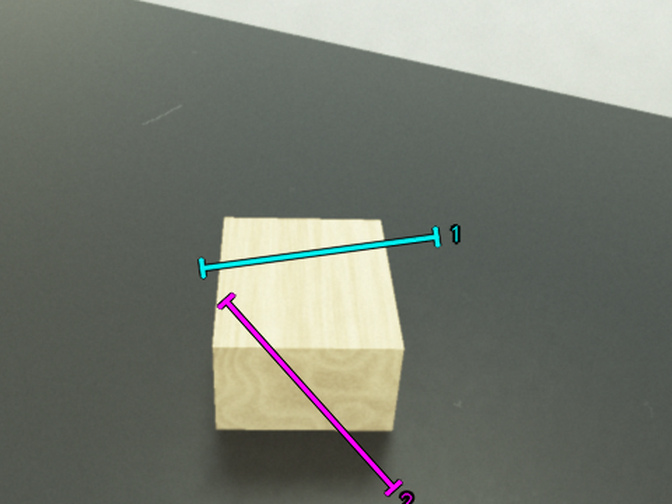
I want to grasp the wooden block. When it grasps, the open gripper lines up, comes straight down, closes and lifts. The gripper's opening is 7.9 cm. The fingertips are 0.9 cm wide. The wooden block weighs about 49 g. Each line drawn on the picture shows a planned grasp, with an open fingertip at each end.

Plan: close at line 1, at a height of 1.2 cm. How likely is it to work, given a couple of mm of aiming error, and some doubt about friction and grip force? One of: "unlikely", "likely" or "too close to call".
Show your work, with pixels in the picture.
Open fingertips: [202, 268] and [436, 236]
Way in: clear.
The fingers overlap it by 1.7 cm from their tips.
They meet a corner or a slope.
That's too steep for friction to hold.
Answer: unlikely
